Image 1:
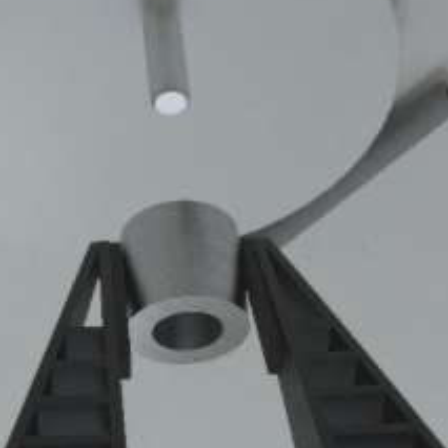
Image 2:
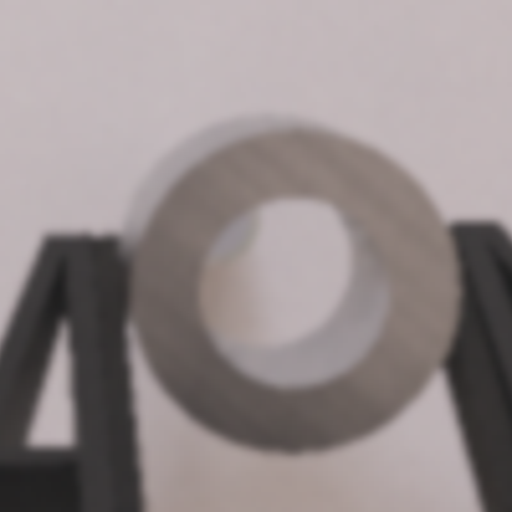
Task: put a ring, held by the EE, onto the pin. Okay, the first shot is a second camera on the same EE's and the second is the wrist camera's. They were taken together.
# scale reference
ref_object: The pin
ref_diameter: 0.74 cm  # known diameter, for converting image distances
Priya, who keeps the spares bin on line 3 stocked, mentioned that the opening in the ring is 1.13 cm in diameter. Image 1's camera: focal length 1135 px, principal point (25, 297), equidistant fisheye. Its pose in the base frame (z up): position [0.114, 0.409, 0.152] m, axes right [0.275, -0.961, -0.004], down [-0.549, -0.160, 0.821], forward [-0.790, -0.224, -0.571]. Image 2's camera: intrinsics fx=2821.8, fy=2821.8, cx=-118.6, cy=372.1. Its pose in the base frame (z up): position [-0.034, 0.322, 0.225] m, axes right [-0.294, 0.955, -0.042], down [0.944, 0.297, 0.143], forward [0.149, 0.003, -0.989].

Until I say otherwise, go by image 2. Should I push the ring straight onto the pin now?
Yes. It's lined up and straight, so slide it straight on.
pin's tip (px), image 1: (170, 103)
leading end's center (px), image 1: (178, 236)
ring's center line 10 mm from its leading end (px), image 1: (183, 286)
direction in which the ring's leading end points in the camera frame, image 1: [0.00, -0.82, 0.57]
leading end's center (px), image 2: (265, 261)
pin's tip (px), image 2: (214, 218)
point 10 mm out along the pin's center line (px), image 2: (224, 231)
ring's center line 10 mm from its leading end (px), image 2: (280, 277)
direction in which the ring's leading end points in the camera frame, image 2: [0.04, -0.14, 0.99]
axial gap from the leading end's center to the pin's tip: 31.0 mm
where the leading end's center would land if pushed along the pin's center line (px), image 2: (228, 219)
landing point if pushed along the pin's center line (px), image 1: (164, 102)
